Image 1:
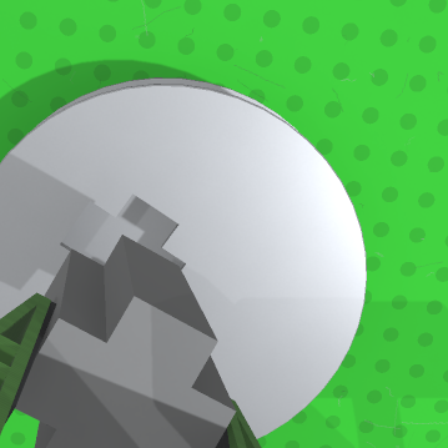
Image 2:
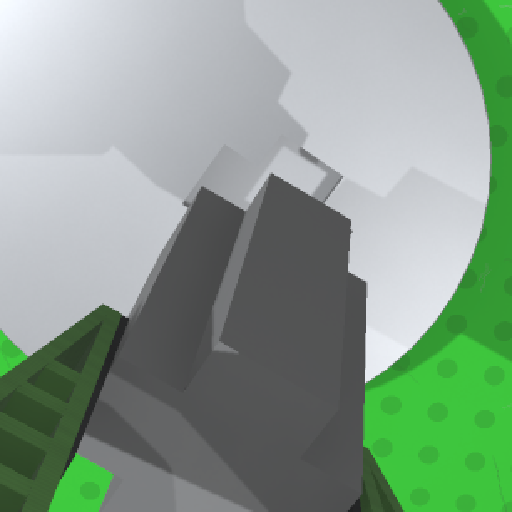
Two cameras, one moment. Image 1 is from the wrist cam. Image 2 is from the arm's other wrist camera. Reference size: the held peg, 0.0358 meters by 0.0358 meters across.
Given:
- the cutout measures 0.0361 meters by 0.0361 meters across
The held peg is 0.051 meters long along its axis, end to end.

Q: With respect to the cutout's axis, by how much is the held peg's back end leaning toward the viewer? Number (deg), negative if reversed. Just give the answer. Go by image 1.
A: 10

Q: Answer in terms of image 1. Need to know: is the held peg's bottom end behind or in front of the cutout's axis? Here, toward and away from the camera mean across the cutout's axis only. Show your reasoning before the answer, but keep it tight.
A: Image 1: leading end at [115, 310], cutout at [123, 254]
Image 2: leading end at [262, 268], cutout at [267, 217]
Let g be the gap along the axis, d the offset away from image 1's camera, and s the offset to the right in image 1
s ≈ 0.6 mm
In image 1 it looks 14.3 mm out along the axis: 0.4 g + 0.92 d = 14.3
In image 2 it looks 9.5 mm out along the axis: 0.31 g - 0.94 d - 0.12 s = 9.5
Solving: g = 33.6 mm, d = 0.9 mm
So: Behind

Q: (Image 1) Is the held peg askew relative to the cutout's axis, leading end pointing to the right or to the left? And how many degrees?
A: 5 degrees left

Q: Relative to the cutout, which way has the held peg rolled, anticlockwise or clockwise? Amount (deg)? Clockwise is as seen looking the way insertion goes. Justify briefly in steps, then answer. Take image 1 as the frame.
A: Across its leading end, its midline runs from [54, 277] to [175, 342]
Matched to the cutout, that would run from [57, 273] to [172, 346]
So it's rolled about 4° anticlockwise
So: 4 degrees anticlockwise

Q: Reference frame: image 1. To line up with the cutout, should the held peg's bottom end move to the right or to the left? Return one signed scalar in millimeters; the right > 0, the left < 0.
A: -0.6

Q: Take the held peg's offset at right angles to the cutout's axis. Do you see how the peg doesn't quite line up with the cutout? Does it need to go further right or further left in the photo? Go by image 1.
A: It needs to go further left.
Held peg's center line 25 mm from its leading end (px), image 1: [119, 349]
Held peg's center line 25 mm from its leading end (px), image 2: [241, 348]
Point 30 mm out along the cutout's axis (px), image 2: [265, 266]
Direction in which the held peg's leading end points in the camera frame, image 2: [0.12, -0.32, 0.94]
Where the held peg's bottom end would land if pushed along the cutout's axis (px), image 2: [265, 213]
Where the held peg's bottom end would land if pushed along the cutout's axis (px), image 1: [124, 257]
